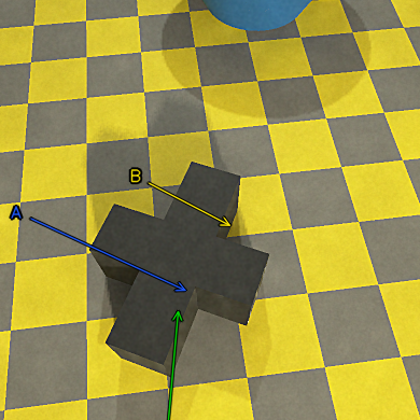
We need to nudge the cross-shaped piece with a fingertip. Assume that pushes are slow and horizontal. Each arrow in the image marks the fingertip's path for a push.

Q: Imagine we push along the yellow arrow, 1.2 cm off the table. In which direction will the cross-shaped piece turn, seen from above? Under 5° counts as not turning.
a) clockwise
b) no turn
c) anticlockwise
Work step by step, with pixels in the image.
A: The push goes from (148, 183) to (229, 225).
In the image, it goes mostly right.
The center of mass is at (181, 266).
The push's line passes above the center of mass.
Pushing right, above the center of mass, turns it clockwise.
Answer: a
